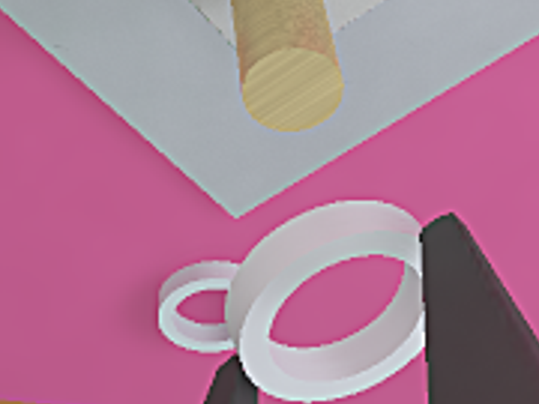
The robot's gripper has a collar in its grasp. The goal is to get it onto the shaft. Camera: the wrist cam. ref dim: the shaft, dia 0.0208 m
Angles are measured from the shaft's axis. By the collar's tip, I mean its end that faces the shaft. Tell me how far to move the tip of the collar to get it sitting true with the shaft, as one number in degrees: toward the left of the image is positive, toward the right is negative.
-14°
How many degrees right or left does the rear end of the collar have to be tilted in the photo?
14° left.
